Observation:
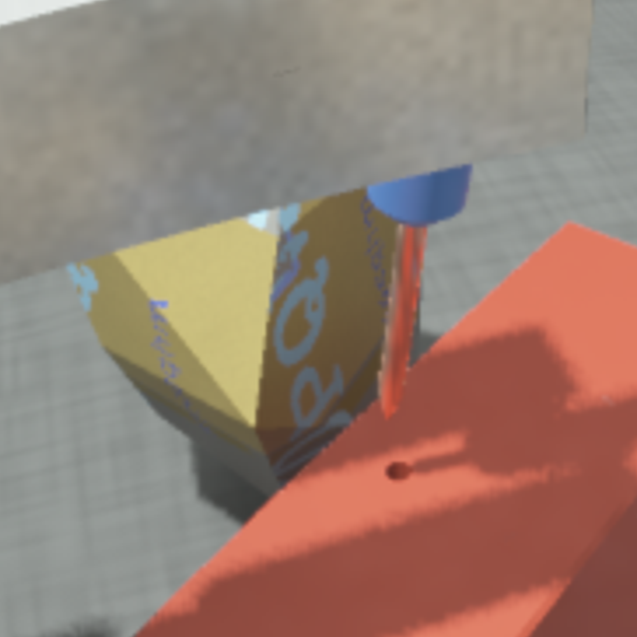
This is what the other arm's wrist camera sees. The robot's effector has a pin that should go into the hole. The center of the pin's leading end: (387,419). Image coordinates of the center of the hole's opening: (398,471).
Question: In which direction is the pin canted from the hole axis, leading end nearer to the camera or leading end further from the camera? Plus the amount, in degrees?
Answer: Further, 3.0 degrees

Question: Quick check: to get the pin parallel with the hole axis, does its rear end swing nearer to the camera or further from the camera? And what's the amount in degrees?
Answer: Further, 3.0 degrees

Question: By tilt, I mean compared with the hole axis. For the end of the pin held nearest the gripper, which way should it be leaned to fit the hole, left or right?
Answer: left

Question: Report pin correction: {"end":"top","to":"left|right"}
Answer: {"end":"top","to":"left"}

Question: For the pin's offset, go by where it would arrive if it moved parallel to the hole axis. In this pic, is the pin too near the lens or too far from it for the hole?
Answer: Too near

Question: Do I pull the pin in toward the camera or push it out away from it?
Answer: Push it out away from the camera, 0.8 mm.

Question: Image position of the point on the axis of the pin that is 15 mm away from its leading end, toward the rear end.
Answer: (403,295)

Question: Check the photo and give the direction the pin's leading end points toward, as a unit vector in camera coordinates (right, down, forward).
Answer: [-0.15, 0.61, 0.78]

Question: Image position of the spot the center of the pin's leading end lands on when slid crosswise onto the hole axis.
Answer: (394,412)

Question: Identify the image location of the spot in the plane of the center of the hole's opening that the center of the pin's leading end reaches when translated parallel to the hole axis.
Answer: (392,477)
